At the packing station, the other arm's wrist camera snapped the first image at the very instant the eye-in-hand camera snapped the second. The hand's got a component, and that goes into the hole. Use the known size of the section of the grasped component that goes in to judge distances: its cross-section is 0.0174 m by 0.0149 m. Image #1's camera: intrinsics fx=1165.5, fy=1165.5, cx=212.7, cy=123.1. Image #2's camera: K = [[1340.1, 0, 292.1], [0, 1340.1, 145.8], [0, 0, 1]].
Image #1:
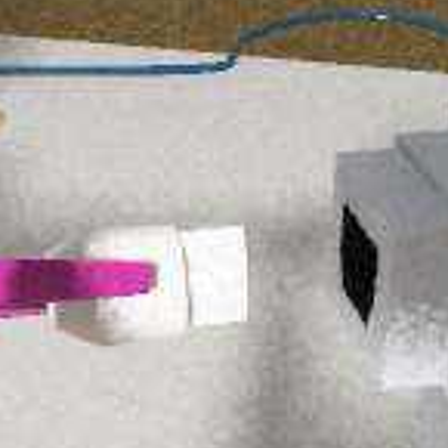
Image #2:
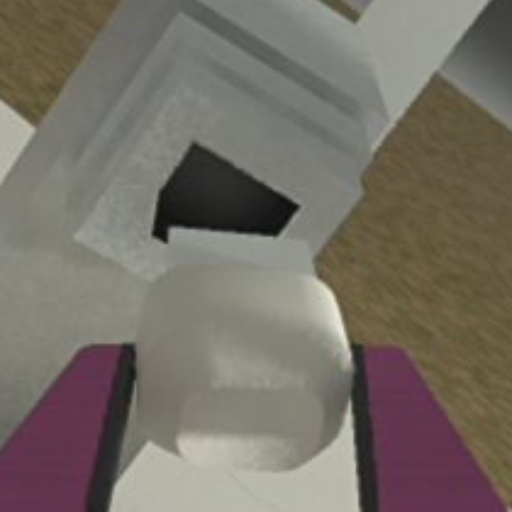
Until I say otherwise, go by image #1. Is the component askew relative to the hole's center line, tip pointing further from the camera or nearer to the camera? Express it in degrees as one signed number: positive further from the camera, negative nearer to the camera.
4
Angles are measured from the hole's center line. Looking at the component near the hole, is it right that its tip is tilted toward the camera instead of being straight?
No
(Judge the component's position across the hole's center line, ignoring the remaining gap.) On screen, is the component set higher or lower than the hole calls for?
higher
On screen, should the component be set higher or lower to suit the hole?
lower
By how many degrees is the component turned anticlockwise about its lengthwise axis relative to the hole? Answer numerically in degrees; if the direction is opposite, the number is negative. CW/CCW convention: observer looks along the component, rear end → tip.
25
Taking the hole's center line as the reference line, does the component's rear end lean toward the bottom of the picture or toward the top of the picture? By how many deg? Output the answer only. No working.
2° down
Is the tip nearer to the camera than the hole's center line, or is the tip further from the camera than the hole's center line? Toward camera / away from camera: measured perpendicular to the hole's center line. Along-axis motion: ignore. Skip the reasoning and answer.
nearer
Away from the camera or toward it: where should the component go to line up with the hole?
Away from it
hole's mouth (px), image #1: [357, 266]
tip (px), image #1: [233, 269]
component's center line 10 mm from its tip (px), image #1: [174, 276]
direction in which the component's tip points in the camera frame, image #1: [0.96, -0.08, 0.26]
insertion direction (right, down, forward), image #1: [0.98, -0.05, 0.19]
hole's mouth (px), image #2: [218, 216]
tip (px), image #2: [230, 283]
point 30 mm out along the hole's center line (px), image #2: [219, 325]
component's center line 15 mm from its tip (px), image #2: [239, 350]
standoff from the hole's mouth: 22 mm
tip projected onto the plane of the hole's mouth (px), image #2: [227, 209]
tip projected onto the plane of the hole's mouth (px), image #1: [359, 259]
